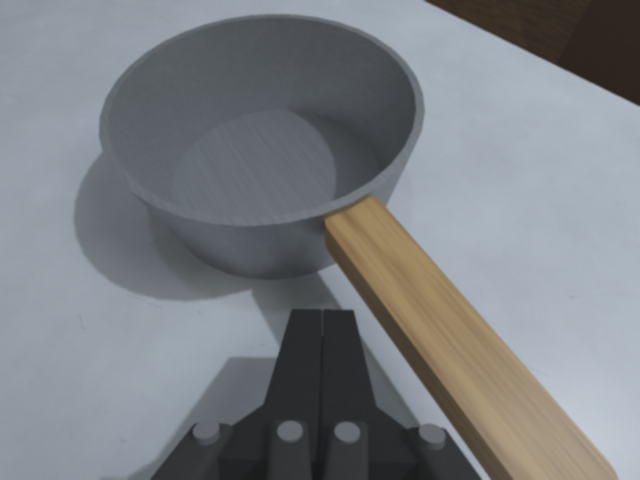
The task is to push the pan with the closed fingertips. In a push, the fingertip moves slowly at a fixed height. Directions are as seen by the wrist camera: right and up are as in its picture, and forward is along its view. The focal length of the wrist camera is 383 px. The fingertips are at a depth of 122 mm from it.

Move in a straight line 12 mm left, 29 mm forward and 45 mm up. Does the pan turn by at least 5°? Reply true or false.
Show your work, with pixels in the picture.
The push goes from [322, 331] to [291, 200].
In the picture, it goes mostly up.
The center of mass is at [279, 163]. Projected to the push's height, it's at [276, 137].
The push's line passes through the center of mass.
Pushing up, through the center of mass, slides it with almost no turn.
Answer: false

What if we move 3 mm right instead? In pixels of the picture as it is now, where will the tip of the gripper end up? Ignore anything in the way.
[330, 331]

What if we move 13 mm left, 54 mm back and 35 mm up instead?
[253, 206]
